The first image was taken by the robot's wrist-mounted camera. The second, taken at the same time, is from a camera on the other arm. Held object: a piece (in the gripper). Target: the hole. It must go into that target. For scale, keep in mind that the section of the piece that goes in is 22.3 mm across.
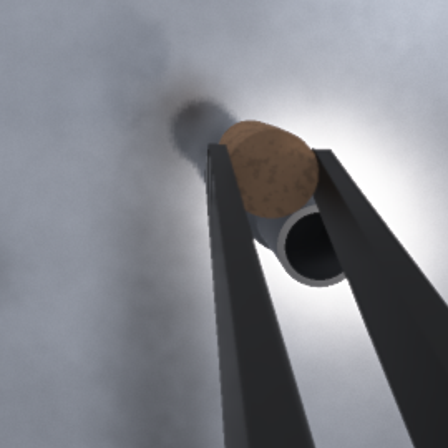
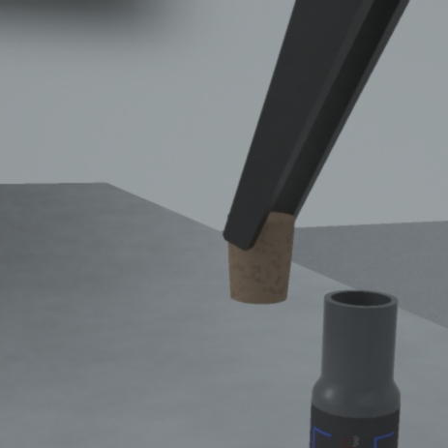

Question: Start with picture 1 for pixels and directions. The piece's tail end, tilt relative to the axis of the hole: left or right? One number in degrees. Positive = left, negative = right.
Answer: 0.4
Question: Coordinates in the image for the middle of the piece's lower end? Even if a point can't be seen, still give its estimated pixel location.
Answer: (250, 151)
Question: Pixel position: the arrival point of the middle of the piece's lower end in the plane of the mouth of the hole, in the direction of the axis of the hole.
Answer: (248, 150)
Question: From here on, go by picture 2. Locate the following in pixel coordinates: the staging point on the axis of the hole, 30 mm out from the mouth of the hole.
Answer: (365, 218)
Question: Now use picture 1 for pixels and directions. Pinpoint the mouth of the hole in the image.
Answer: (320, 246)
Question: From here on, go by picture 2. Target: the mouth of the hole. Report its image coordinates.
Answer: (361, 298)
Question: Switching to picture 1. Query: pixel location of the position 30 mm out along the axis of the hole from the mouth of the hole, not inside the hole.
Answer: (358, 287)
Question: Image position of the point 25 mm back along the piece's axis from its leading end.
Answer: (268, 170)
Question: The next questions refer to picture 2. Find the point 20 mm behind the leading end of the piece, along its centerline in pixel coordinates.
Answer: (260, 241)
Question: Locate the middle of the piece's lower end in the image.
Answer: (258, 296)
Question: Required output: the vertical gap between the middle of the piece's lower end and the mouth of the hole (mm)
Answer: 1.9 mm
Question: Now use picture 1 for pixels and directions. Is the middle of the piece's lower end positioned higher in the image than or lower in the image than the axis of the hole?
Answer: Higher
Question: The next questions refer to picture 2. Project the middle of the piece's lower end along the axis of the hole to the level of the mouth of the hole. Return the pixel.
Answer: (258, 302)
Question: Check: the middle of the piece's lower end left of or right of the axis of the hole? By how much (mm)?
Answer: Left, 37.2 mm
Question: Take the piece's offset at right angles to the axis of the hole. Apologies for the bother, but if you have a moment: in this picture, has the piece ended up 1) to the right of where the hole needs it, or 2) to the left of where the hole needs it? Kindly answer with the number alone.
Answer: 2
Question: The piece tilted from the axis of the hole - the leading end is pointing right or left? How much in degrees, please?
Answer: Left, 0.5°
